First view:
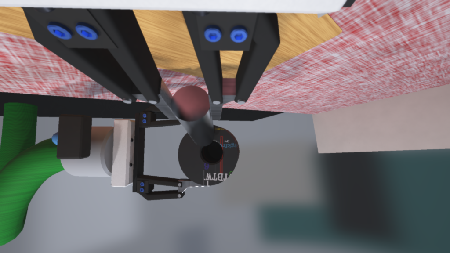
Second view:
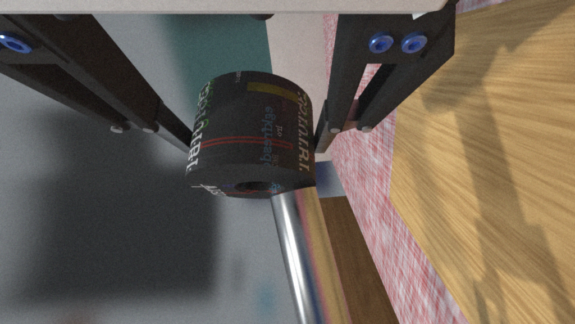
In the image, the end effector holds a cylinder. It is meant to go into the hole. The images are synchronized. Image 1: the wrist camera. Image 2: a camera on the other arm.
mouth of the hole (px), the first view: (211,152)
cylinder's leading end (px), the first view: (203,135)
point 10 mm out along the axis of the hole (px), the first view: (210,152)
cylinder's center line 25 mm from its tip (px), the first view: (201,130)
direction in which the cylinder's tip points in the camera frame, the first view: [-0.03, 0.29, 0.96]
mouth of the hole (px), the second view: (259,188)
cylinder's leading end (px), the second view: (292,192)
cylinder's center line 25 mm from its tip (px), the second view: (303,235)
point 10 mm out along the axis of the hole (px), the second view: (258,203)
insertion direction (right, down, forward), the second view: [0.00, -0.93, 0.36]
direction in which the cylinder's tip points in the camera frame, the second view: [-0.23, -0.95, 0.21]
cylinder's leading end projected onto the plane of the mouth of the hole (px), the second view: (292,184)
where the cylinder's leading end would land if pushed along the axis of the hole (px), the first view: (204,135)

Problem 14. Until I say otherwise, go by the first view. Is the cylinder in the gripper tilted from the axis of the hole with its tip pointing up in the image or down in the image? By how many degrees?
13° down

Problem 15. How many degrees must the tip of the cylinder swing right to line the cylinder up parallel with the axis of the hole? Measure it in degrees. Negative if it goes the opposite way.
8

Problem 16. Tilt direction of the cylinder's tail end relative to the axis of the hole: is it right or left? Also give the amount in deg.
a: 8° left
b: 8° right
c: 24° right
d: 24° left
b

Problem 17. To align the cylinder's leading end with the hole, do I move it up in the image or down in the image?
down

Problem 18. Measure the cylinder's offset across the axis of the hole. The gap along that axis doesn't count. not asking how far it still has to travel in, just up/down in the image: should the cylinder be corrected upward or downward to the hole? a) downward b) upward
a

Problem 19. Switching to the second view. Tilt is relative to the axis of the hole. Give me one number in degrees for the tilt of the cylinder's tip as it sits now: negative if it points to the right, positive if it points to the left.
+14°

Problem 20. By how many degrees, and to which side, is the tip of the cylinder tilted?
14° to the left

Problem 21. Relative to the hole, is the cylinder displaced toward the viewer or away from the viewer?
Toward the viewer

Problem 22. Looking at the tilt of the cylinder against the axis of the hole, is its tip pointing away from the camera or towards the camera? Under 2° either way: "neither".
towards

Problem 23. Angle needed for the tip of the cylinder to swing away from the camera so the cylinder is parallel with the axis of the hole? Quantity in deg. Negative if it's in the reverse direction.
8

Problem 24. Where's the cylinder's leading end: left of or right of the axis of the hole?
right

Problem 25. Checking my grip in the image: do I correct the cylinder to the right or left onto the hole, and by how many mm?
Left, 21 mm
